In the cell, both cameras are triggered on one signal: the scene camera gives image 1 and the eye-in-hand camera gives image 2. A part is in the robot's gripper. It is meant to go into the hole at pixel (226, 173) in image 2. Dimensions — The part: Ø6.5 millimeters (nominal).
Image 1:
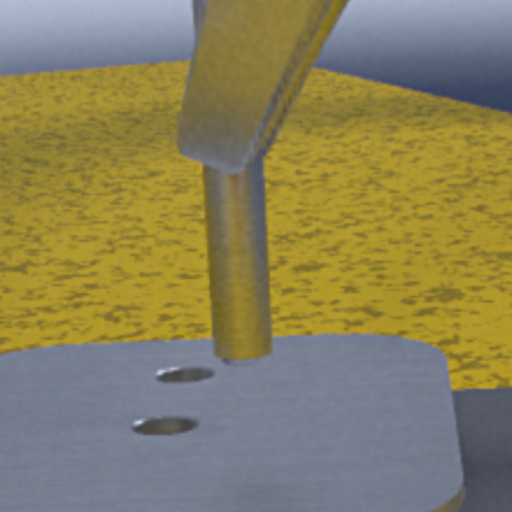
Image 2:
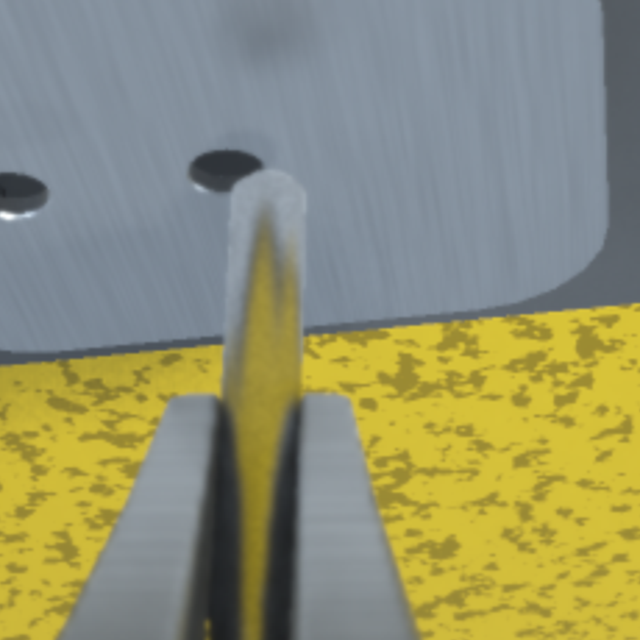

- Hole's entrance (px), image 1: [165, 425]
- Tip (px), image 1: [243, 361]
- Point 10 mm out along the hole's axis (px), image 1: [158, 339]
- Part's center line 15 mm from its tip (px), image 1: [236, 223]
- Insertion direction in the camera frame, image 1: [0.05, 0.95, 0.31]
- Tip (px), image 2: [269, 184]
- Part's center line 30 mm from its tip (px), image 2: [257, 515]
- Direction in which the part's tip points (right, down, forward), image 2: [-0.01, -0.72, 0.70]
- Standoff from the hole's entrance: 9 mm
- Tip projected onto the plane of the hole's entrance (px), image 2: [268, 106]
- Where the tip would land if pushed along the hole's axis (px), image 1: [248, 437]

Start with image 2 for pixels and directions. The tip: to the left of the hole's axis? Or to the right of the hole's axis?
Right

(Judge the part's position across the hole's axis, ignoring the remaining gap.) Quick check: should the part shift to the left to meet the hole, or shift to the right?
It should shift to the left.

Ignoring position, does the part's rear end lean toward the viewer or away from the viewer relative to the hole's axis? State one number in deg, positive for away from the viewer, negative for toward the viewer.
0

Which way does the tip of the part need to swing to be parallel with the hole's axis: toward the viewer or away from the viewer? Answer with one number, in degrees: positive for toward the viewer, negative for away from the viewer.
0

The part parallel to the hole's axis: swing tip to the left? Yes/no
Yes

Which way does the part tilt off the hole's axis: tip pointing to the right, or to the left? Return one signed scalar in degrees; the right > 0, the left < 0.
2

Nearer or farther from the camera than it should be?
nearer

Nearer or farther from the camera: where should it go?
farther
